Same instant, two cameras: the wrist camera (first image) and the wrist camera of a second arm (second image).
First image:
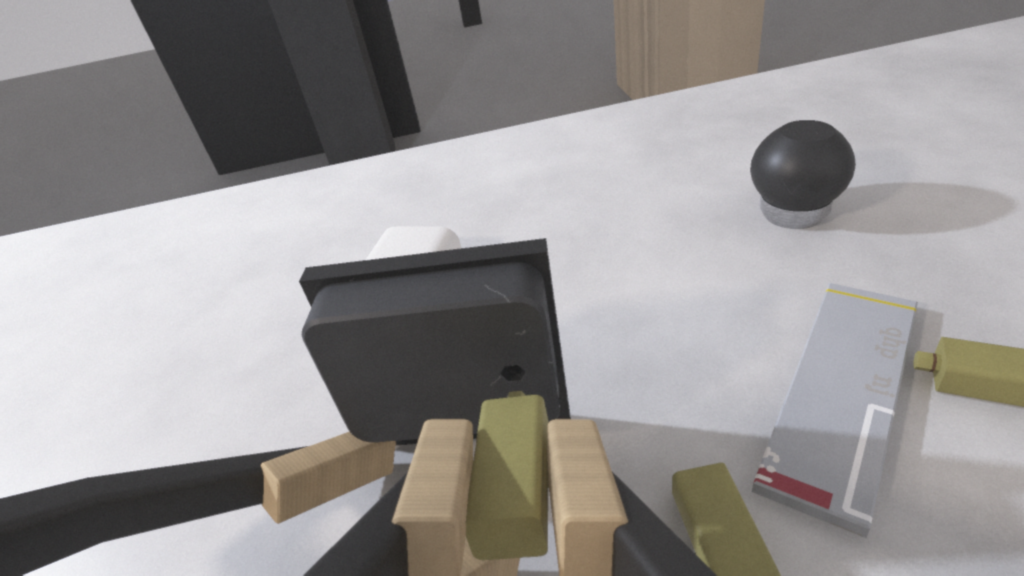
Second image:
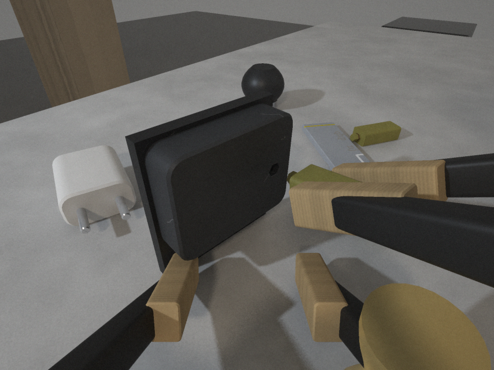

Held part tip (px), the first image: [517, 399]
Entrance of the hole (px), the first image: [513, 374]
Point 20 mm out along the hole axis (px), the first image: [512, 438]
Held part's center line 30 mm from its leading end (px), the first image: [509, 498]
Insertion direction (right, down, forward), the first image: [0.01, -0.62, 0.79]
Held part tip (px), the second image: [290, 177]
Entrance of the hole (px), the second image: [274, 169]
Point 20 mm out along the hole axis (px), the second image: [312, 190]
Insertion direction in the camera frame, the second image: [-0.69, -0.44, 0.58]
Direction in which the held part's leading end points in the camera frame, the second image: [-0.66, -0.34, 0.68]
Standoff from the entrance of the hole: 0.83 cm
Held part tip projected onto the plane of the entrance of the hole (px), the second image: [276, 169]
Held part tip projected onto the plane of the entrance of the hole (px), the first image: [517, 374]
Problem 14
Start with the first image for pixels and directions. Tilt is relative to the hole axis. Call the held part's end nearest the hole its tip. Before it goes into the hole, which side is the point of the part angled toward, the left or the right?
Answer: It's angled toward the right.
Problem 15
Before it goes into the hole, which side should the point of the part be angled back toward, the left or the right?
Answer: It should be angled back toward the left.
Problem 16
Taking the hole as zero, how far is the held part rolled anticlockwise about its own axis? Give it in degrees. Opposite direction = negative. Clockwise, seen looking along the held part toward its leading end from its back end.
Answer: 3
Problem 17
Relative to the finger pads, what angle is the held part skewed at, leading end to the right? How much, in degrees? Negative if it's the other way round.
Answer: 4
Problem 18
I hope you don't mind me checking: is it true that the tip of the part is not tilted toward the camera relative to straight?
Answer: Yes
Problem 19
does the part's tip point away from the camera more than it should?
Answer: yes
